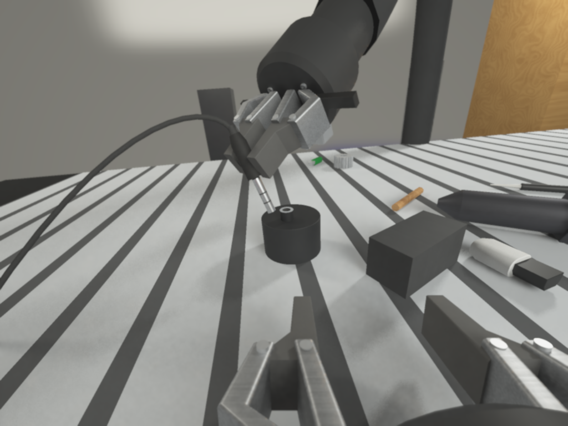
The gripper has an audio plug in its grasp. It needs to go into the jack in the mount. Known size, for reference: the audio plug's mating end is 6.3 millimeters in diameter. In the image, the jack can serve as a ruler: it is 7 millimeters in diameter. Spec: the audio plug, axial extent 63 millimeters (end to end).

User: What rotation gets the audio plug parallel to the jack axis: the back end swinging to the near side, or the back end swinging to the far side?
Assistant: Near side
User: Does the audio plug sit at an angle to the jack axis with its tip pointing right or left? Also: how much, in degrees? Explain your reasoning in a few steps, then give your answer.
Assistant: Tip at (272, 212)
50 mm back along its center line: (243, 151)
If it were straight, that would be at (266, 146)
The difference has a component of 24.4 px left
At about 1.42 px/mm, that's 24.4 / 1.42 = 17.2 mm
Its back end leans asin(17.2 / 50) = 20° that way, so its tip points right
Final answer: Right, 20°
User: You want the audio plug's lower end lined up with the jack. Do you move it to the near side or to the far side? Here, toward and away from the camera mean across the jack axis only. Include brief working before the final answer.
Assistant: Tip at (272, 212), jack at (286, 209)
Gap along the axis ≈ 4.4 mm
Pushed straight in, it lands at (272, 217)
Its miss has a component of 6.6 px to the near side
Scale that way ≈ 0.52 px/mm
Offset = 6.6 / 0.52 = 12.7 mm
Final answer: Far side
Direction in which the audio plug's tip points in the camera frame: [0.41, 0.87, 0.27]
